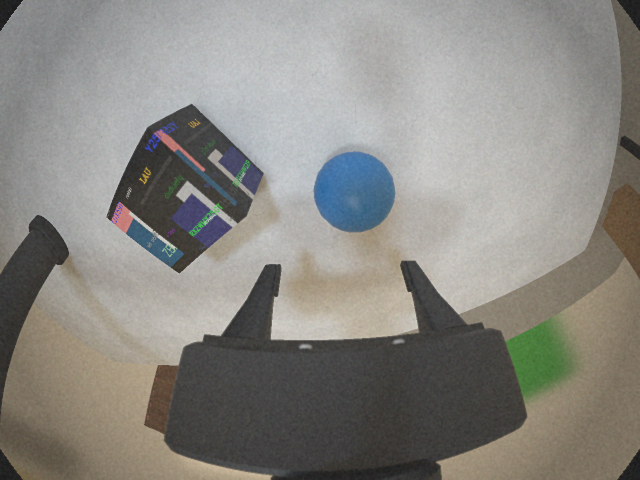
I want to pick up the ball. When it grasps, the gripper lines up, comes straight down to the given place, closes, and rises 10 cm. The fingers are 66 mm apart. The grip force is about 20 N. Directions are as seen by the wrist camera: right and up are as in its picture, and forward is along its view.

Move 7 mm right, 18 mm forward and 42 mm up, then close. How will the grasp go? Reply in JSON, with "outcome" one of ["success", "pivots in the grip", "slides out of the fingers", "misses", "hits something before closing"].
{"outcome": "success"}

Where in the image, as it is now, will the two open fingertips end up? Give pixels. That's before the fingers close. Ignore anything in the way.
(297, 194) and (400, 193)

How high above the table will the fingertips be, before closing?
25 mm
